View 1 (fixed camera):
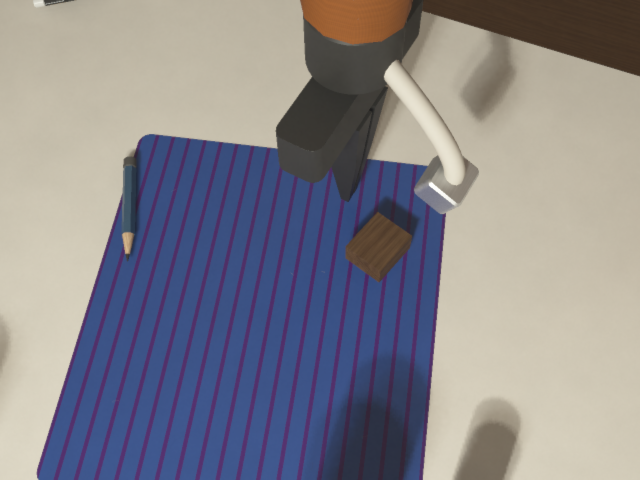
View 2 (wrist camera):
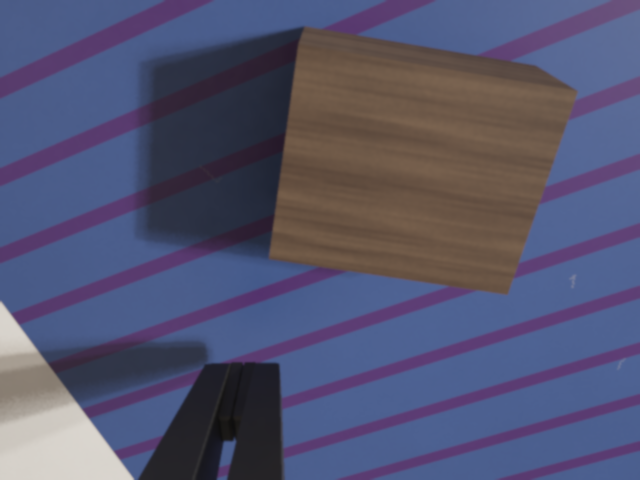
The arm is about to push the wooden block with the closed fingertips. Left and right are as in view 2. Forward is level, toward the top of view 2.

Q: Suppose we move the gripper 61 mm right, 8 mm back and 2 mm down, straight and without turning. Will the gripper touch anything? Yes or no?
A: No
